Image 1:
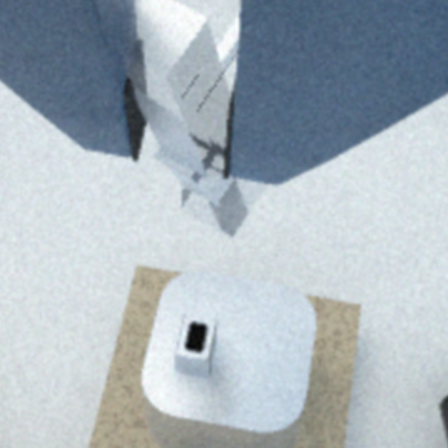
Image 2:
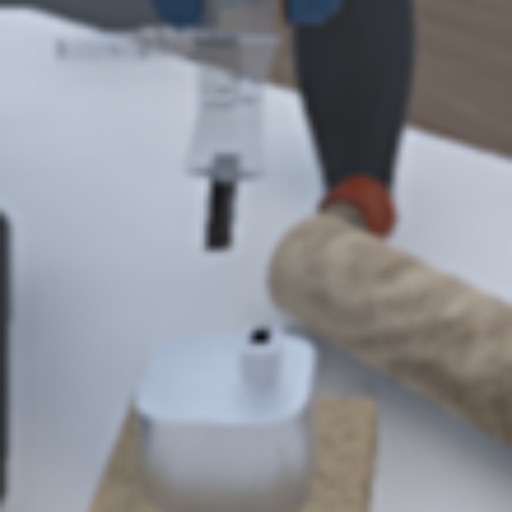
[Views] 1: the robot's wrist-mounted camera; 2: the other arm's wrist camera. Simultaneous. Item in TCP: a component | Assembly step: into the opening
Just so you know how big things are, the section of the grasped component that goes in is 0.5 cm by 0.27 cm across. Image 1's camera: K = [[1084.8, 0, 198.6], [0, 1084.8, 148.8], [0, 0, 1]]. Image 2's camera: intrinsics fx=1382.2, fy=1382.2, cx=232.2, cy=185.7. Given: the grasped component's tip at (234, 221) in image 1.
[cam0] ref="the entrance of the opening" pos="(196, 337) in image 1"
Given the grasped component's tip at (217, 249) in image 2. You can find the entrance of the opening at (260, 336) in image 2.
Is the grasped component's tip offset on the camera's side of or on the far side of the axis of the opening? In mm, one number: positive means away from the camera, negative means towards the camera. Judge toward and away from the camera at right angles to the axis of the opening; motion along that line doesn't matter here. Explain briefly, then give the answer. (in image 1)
Image 1: tip at (234, 221), opening at (196, 337)
Image 2: tip at (217, 249), opening at (260, 336)
Let g be the gap along the axis, d the offset away from image 1's camera, and s the offset to the right in image 1
s ≈ 5.6 mm
In image 1 it looks 18.8 mm out along the axis: 0.43 g + 0.9 d - 0.03 s = 18.8
In image 2 it looks 14.2 mm out along the axis: 0.87 g - 0.49 d + 0.01 s = 14.2
Solving: g = 22.2 mm, d = 10.5 mm
Answer: 10.5
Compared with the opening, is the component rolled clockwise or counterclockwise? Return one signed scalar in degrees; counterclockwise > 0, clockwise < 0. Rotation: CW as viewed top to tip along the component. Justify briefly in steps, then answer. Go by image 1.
Across its tip, its midline runs from (226, 233) to (242, 208)
Matched to the opening, that would run from (232, 235) to (237, 206)
So it's rolled about 23° clockwise
Answer: -23
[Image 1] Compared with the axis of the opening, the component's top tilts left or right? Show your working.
Tip at (234, 221)
50 mm back along its center line: (182, 91)
If it were straight, that would be at (249, 12)
The difference has a component of 63.0 px left
At about 8.1 px/mm, that's 63.0 / 8.1 = 7.8 mm
Its top leans asin(7.8 / 50) = 9° that way, so its tip points right
Answer: Left
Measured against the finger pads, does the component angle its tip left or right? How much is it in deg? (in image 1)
Right, 9°
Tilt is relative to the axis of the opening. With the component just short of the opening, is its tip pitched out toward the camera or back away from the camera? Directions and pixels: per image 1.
Back away from the camera
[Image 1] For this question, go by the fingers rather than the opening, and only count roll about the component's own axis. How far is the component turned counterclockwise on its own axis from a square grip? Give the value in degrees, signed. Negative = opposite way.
-22
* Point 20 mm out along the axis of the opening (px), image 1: (197, 282)
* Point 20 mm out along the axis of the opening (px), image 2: (253, 231)
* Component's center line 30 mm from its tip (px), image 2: (234, 61)
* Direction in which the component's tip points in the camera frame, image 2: [-0.09, 0.98, 0.17]
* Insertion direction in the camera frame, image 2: [0.07, 0.92, 0.39]
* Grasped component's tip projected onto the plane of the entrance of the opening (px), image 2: (227, 369)
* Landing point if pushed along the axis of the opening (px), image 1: (230, 285)
